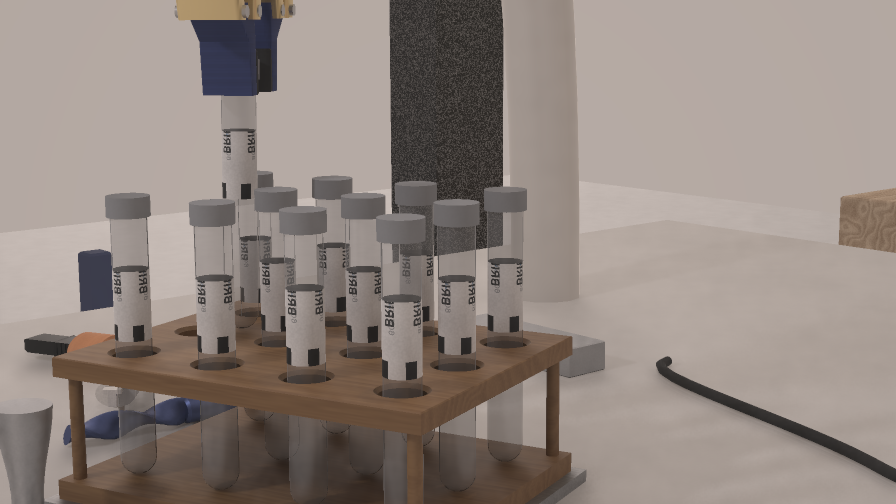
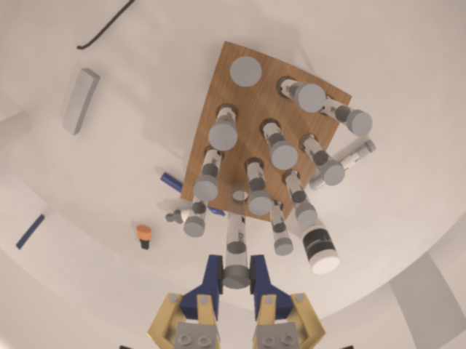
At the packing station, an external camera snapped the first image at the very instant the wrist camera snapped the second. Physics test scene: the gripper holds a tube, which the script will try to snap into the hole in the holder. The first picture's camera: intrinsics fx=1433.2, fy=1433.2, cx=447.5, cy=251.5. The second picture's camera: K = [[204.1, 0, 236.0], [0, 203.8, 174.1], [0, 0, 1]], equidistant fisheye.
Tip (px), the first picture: (241, 327)
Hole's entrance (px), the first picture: (199, 330)
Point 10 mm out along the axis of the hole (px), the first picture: (198, 305)
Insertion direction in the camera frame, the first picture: [0.00, 0.98, 0.17]
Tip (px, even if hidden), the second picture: (236, 185)
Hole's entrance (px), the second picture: (240, 198)
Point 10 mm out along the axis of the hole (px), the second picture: (240, 204)
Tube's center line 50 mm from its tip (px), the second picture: (236, 220)
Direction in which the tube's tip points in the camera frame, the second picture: [0.00, -0.49, 0.87]
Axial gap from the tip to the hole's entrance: 0.8 mm
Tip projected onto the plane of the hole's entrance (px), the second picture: (236, 184)
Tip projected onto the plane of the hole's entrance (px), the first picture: (241, 329)
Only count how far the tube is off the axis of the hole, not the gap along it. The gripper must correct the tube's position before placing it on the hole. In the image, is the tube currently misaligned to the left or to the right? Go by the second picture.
To the left
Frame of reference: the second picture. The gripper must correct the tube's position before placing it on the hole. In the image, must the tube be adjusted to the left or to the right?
To the right
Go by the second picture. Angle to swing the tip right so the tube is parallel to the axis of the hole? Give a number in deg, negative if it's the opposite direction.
0
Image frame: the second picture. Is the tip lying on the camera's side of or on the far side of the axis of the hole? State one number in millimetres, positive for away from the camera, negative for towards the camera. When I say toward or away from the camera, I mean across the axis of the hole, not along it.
-16.0
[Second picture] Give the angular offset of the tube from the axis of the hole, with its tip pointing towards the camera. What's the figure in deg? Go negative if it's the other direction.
-1
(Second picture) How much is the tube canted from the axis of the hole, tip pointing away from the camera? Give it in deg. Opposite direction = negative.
1
